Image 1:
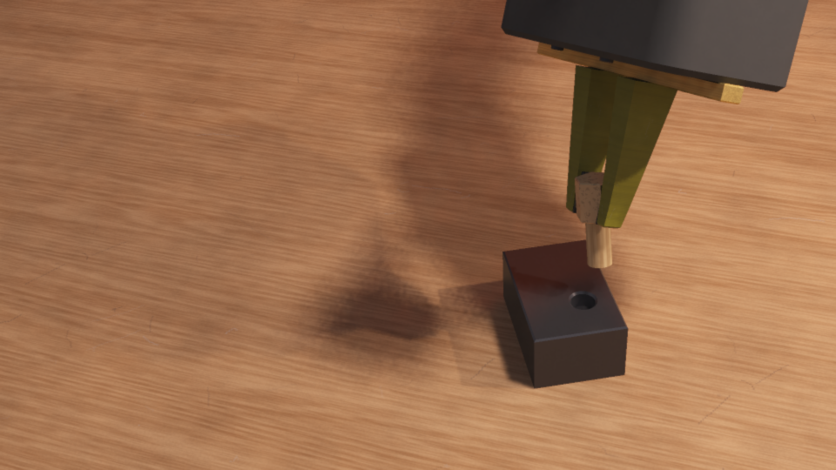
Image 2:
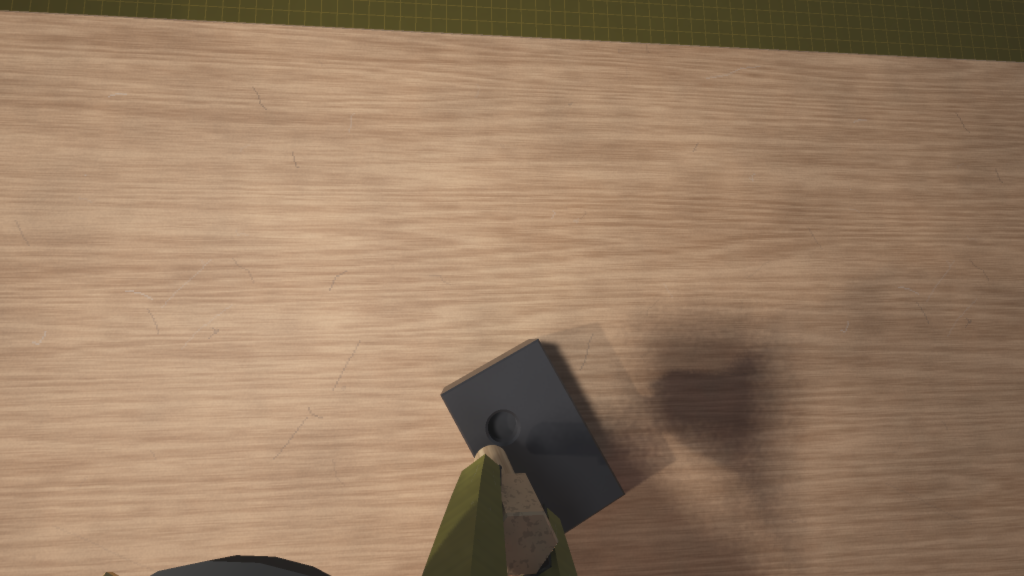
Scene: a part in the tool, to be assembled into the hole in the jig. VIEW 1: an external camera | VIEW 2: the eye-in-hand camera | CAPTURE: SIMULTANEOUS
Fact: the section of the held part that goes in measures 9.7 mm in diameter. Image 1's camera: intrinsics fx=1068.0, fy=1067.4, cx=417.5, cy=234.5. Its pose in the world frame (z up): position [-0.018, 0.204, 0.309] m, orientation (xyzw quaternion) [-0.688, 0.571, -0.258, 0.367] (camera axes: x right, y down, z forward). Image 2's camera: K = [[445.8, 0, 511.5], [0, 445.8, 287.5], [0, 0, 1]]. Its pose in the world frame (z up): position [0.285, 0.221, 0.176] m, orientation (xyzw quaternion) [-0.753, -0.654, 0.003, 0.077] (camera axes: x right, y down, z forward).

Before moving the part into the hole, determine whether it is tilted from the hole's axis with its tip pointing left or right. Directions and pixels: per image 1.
Right

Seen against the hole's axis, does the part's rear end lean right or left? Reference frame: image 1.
Left

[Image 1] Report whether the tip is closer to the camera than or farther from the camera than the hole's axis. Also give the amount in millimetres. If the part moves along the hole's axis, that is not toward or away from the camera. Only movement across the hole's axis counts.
5.4 mm farther

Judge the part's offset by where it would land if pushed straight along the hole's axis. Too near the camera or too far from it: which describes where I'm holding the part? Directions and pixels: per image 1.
Too far from it.

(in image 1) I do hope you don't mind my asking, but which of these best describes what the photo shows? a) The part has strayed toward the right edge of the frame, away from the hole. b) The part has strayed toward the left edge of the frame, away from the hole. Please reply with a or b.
a

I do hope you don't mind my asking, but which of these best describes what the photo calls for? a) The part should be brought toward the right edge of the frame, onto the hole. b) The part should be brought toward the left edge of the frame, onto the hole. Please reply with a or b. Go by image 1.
b

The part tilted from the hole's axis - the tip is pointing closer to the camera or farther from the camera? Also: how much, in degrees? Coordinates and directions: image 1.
16° closer

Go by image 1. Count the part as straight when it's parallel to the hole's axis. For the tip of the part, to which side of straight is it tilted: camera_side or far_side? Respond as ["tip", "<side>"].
["tip", "camera_side"]
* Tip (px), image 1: [599, 263]
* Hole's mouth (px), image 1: [582, 300]
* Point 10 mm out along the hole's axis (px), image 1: [583, 281]
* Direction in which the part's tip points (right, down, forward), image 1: [0.11, 0.93, 0.35]
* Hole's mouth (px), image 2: [503, 427]
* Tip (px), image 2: [490, 460]
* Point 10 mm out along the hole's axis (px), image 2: [505, 433]
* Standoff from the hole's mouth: 15.2 mm
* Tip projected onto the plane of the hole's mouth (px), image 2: [488, 448]
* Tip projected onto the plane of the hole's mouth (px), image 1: [598, 292]

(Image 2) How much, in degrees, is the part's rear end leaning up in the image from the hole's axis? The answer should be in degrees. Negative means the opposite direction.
-14

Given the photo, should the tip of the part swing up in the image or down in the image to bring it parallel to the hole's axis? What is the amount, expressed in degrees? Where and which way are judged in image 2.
14° down

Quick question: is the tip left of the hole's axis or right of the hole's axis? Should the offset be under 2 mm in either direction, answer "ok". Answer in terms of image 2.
Left

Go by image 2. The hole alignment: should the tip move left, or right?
Right
